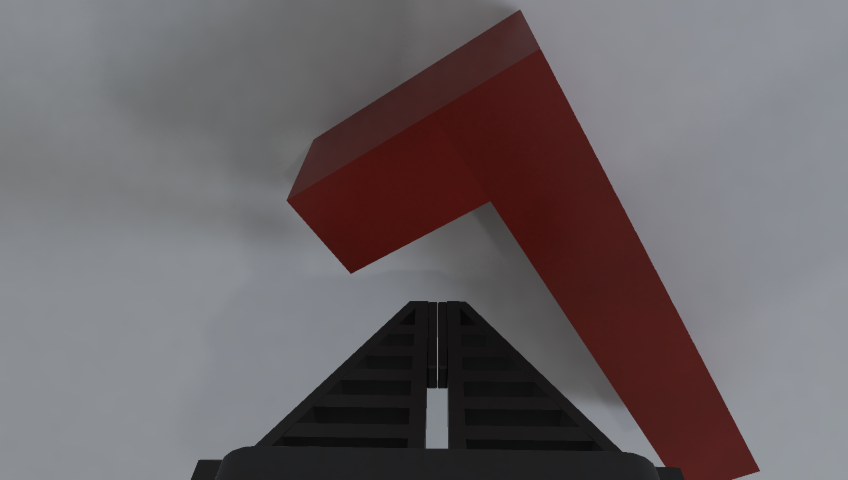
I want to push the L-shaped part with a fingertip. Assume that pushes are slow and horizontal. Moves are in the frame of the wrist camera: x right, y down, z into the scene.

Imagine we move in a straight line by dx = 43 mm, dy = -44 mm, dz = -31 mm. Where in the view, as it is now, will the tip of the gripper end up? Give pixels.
(636, 129)

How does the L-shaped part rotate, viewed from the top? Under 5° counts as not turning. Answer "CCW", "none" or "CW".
CW

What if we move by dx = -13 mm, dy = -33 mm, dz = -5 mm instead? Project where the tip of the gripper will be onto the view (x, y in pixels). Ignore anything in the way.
(389, 190)

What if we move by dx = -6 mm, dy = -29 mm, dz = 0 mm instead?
(416, 204)
